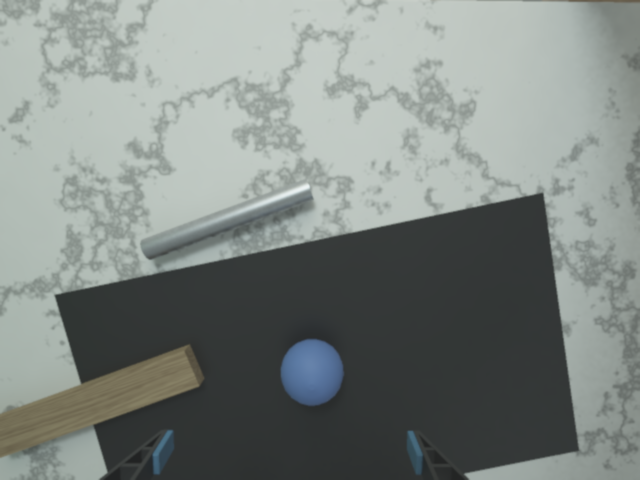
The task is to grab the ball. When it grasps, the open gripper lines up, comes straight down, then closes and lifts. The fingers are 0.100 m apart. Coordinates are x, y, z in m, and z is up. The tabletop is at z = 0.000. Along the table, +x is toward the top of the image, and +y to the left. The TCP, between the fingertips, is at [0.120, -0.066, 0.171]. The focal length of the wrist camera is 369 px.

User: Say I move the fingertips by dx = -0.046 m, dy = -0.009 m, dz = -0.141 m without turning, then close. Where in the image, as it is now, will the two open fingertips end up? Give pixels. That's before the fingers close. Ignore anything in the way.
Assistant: [253, 379] and [374, 380]

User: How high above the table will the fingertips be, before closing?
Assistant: 0.030 m

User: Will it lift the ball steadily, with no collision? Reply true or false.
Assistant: true

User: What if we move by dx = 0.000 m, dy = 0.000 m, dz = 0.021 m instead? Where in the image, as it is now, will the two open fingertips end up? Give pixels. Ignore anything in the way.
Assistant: [152, 476] and [420, 476]

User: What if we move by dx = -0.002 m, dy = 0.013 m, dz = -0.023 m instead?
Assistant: [166, 413] and [369, 413]

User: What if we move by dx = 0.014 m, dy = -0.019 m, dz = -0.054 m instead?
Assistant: [242, 355] and [417, 356]

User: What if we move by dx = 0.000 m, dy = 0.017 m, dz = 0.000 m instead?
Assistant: [135, 439] and [368, 439]

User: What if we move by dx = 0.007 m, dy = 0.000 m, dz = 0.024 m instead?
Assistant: [147, 465] and [423, 465]

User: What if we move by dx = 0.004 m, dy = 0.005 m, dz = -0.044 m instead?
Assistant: [195, 379] and [378, 379]
